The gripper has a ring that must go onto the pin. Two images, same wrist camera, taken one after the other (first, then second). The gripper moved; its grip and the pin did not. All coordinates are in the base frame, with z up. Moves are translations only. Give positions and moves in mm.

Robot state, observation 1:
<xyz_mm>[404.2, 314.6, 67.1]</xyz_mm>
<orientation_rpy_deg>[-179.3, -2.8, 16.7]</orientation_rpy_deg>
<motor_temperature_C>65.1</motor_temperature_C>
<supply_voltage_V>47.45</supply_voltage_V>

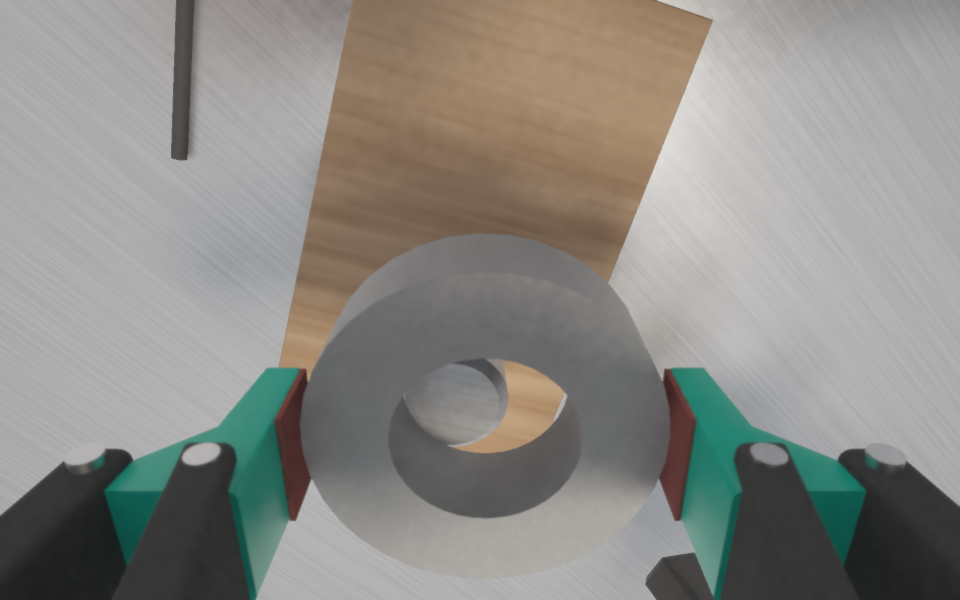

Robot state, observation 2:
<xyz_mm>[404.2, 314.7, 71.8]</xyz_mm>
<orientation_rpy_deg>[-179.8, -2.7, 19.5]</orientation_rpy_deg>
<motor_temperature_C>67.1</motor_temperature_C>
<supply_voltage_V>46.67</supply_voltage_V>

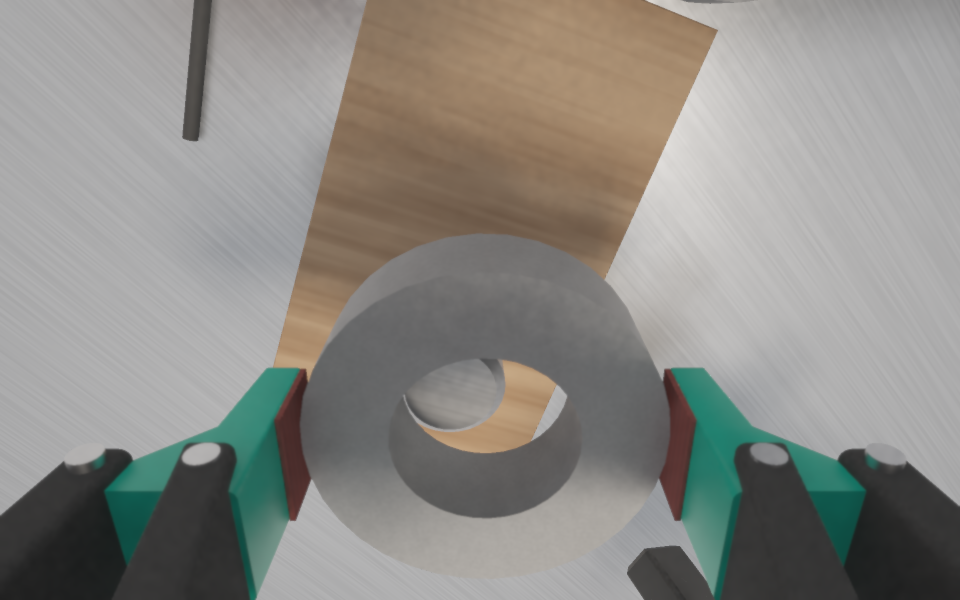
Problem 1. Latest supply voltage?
46.67 V

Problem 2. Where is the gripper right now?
[404.2, 314.7, 71.8]
